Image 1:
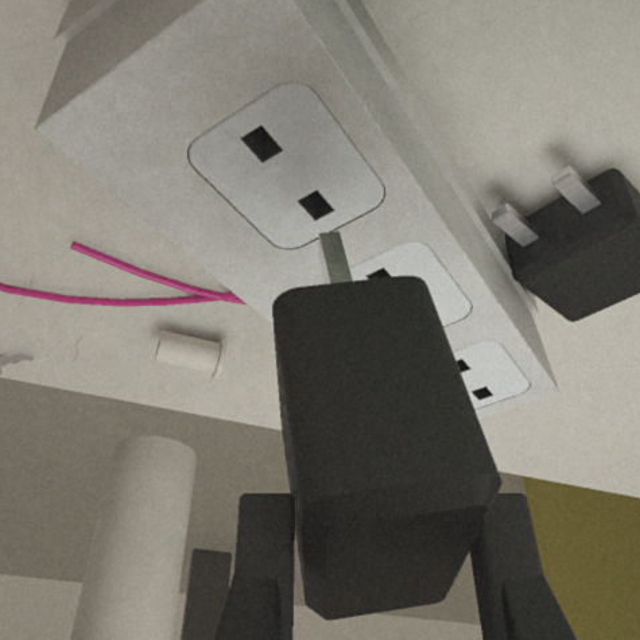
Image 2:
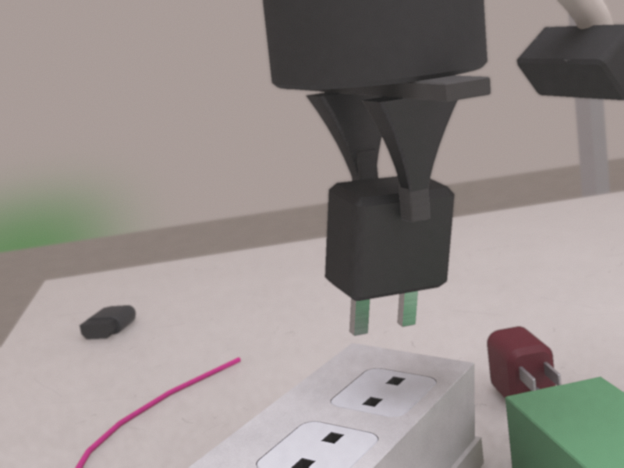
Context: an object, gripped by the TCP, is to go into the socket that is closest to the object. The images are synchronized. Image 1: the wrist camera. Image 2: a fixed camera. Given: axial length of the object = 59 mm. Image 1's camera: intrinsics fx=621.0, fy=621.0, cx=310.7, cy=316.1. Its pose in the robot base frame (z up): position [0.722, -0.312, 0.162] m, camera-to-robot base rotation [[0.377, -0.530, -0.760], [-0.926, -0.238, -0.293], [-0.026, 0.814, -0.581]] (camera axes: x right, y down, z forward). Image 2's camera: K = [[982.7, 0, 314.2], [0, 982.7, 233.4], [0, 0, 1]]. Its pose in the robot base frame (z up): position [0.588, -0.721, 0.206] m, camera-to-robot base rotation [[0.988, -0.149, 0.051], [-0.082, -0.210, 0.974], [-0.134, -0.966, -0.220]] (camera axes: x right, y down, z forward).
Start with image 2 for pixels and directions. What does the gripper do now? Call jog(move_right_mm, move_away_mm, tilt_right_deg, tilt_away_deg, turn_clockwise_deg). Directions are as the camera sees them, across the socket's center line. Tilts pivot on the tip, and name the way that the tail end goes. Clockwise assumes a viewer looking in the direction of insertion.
jog(-0.2, 7.5, -5, 3, -33)
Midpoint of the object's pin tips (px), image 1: (327, 282)
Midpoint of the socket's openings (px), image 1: (290, 176)
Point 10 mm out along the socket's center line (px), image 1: (292, 205)
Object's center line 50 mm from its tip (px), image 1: (380, 509)
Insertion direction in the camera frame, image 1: [-0.06, -0.78, 0.62]
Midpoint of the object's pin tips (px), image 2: (382, 329)
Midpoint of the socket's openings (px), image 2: (384, 391)
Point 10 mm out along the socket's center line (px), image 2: (383, 368)
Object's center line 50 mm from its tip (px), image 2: (390, 208)
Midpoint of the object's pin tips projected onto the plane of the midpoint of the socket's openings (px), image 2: (384, 399)
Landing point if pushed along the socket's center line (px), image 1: (318, 188)
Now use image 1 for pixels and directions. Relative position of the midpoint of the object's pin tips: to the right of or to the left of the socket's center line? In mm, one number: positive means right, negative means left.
+6.4
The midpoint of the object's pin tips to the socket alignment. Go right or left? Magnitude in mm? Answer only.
Left, 6.4 mm
